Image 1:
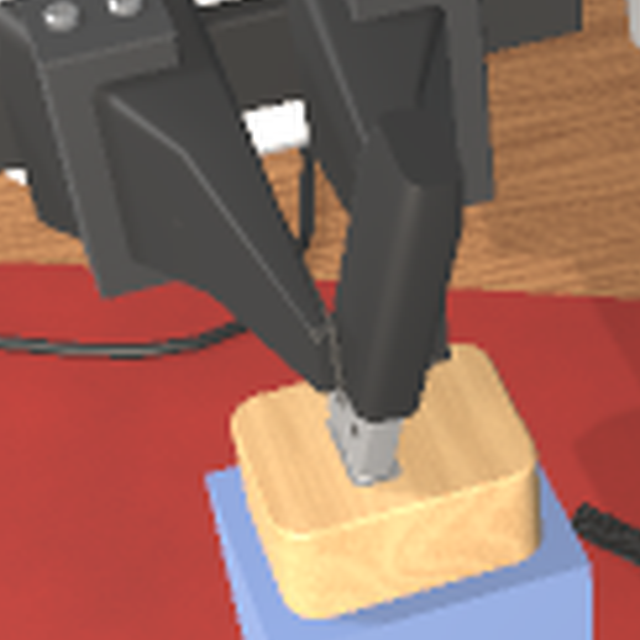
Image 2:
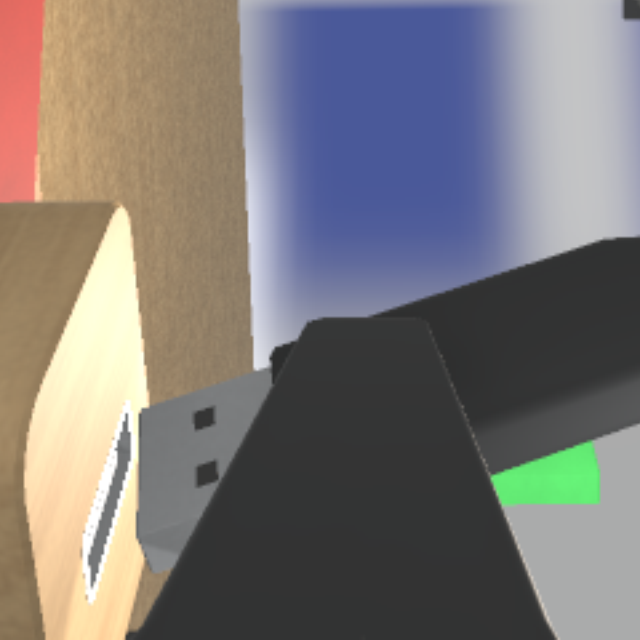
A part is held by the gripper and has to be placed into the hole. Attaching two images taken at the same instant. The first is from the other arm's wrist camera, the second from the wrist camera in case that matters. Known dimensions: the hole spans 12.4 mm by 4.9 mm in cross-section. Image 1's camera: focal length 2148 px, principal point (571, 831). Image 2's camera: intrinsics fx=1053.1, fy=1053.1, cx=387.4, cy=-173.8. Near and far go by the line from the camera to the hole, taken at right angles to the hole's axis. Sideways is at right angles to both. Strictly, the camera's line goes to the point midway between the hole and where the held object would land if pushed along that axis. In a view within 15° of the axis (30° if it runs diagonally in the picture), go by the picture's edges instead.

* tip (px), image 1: (358, 441)
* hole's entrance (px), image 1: (363, 446)
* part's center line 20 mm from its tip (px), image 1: (381, 333)
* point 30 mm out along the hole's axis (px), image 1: (334, 256)
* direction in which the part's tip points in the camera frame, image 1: [-0.22, 0.48, 0.85]
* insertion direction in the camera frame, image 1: [0.03, 0.60, 0.80]
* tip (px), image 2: (144, 487)
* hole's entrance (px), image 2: (110, 495)
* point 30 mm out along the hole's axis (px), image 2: (483, 492)
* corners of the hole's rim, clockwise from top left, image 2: (126, 408), (131, 454), (91, 593), (84, 542)
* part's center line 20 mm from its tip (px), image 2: (379, 408)
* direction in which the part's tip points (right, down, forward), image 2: [-0.96, 0.26, -0.12]
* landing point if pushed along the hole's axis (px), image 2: (115, 487)
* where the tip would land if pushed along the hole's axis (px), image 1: (360, 455)

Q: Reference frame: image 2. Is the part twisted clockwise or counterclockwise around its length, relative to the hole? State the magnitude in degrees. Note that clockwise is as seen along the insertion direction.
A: counterclockwise, 4°

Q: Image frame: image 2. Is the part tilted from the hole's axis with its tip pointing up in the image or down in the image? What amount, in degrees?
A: down, 16°

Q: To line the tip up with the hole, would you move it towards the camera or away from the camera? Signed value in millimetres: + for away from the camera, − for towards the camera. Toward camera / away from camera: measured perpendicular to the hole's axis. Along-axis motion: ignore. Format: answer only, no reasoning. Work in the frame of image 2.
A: -1.5

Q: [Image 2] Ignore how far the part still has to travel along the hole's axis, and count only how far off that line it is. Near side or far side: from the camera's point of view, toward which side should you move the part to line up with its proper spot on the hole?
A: Near side

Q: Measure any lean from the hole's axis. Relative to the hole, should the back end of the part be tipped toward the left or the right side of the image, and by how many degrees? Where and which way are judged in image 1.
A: Toward the left side, 13 degrees

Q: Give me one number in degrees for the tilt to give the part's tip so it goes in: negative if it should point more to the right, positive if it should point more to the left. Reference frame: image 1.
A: -13°
